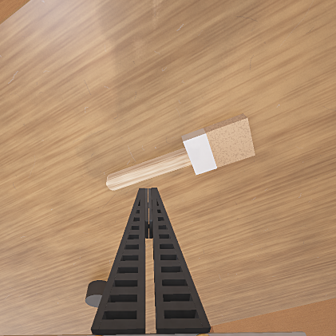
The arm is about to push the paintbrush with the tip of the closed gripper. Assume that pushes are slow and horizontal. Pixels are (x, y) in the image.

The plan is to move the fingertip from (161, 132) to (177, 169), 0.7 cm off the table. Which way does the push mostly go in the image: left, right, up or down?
down

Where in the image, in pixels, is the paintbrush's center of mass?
(189, 155)

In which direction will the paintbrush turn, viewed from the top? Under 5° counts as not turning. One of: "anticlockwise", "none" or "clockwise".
anticlockwise
